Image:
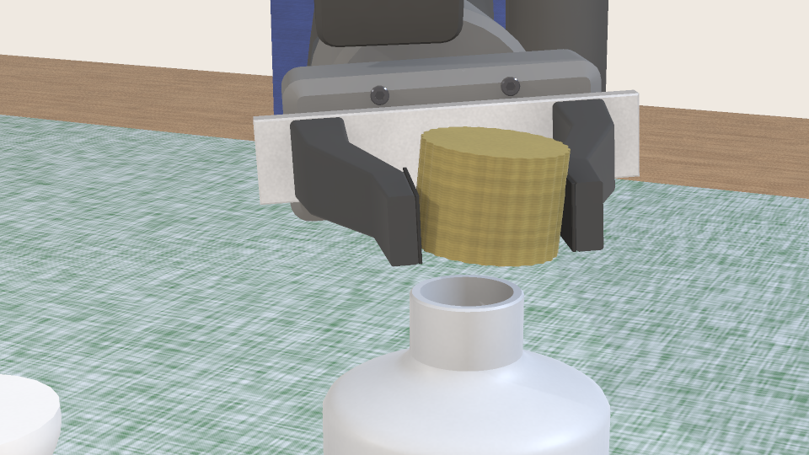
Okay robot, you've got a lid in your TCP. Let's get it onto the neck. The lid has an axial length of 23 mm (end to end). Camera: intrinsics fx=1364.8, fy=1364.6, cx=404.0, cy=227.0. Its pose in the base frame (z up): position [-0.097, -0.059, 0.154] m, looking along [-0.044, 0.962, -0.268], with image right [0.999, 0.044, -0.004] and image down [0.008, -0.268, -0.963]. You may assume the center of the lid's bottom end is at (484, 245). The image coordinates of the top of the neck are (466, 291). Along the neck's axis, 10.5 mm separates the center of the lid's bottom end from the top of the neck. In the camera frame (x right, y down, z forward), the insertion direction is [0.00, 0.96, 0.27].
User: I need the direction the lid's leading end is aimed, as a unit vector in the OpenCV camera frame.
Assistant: [-0.09, 0.96, 0.26]
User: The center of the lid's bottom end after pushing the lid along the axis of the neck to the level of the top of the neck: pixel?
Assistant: (484, 291)
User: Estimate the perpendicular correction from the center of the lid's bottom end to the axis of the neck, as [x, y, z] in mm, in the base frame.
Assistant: [-3.8, 0.1, 0.0]
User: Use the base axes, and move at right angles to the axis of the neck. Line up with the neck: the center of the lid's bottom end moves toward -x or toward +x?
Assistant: -x
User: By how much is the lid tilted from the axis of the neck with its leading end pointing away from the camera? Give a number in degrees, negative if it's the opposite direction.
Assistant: -0.8
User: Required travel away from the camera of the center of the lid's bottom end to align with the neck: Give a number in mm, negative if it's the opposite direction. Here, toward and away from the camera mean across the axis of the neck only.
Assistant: 0.1
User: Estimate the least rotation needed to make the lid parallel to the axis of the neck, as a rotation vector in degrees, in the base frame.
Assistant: [1, -5, 0]
